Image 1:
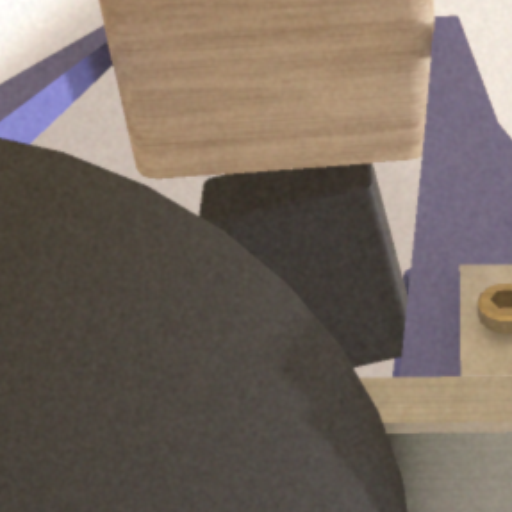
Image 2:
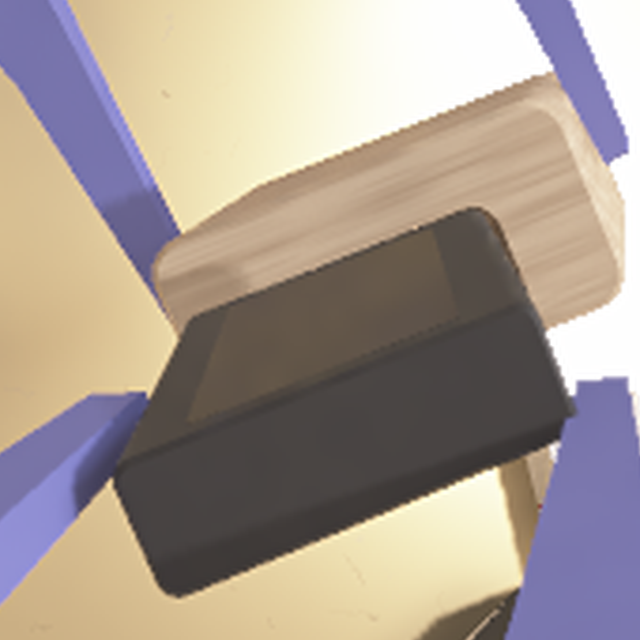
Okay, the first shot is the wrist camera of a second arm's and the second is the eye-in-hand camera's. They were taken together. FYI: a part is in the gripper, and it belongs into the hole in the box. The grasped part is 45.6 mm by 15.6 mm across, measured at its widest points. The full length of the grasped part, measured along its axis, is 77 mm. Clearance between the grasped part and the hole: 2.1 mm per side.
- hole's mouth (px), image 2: (367, 314)
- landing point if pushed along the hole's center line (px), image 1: (279, 121)
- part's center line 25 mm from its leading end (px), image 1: (306, 241)
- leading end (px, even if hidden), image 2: (352, 309)
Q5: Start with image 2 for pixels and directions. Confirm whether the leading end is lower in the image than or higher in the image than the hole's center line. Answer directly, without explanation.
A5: higher
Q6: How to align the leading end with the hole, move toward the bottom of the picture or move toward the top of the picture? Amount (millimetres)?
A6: down, 5 mm
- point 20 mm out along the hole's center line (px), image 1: (275, 167)
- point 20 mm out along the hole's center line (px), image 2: (346, 343)
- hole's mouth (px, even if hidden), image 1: (268, 110)
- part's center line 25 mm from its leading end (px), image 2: (352, 345)
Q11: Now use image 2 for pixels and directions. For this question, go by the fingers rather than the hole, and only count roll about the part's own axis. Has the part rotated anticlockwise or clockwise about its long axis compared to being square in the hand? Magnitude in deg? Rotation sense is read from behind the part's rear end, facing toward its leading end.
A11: anticlockwise, 18°
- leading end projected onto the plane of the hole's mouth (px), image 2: (373, 282)
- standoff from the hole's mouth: 21 mm
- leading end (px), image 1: (285, 181)
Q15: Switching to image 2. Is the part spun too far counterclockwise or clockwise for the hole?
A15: Clockwise
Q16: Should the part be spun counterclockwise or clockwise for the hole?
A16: Counterclockwise
